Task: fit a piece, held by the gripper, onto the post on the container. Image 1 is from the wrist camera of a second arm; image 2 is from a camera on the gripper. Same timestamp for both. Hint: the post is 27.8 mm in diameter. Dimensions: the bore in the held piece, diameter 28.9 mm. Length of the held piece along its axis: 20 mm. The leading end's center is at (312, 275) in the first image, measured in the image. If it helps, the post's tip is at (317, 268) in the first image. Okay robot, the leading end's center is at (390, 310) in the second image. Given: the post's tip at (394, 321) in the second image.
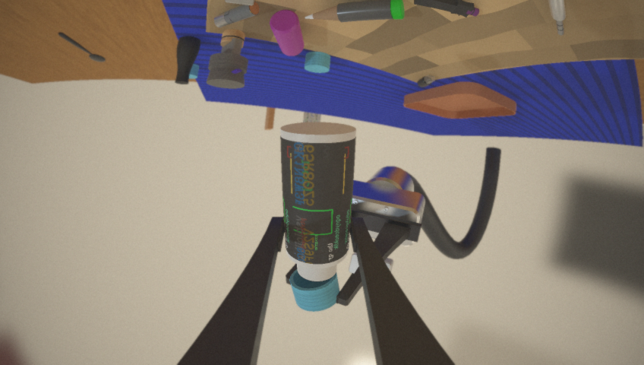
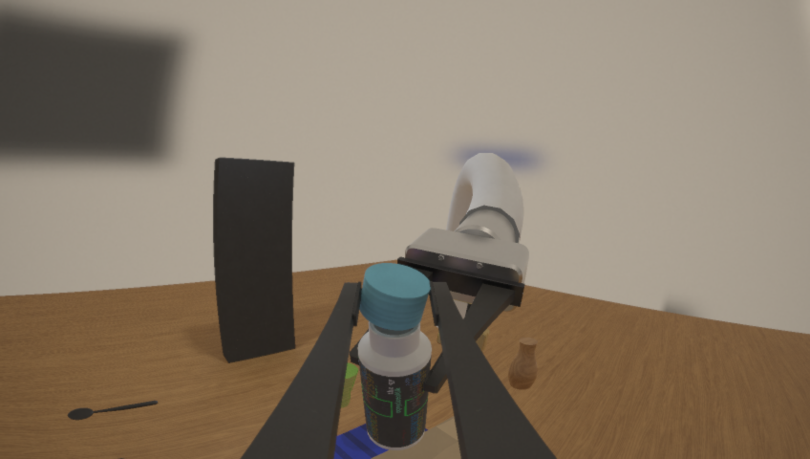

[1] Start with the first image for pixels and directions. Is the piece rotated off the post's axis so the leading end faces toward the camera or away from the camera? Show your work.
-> Leading end at (312, 275)
10 mm back along its center line: (315, 286)
If it were straight, that would be at (313, 285)
The difference has a component of 0.9 px toward the camera
At about 0.93 px/mm, that's 0.9 / 0.93 = 1.0 mm
Its rear end leans asin(1.0 / 10) = 6° that way, so its leading end points away from the camera
=> Away

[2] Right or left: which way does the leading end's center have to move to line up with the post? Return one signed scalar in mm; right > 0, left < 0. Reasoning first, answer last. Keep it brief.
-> Leading end at (312, 275), post at (317, 268)
Gap along the axis ≈ 5.8 mm
Pushed straight on, it lands at (312, 269)
Its miss has a component of 4.1 px left
Scale that way ≈ 1.43 px/mm
Offset = 4.1 / 1.43 = 2.9 mm
=> 2.9

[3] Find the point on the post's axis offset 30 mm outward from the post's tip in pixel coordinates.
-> (316, 297)

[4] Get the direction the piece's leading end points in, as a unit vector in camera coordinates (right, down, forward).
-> [-0.16, -0.95, -0.27]

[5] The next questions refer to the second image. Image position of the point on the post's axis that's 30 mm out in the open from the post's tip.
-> (393, 272)

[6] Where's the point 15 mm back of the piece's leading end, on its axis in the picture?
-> (396, 286)

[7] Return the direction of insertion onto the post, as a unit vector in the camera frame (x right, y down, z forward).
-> [-0.01, 0.93, 0.36]

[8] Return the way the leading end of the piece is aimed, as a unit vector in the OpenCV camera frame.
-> [-0.21, 0.92, 0.34]

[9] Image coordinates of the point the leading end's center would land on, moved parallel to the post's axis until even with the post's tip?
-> (390, 319)
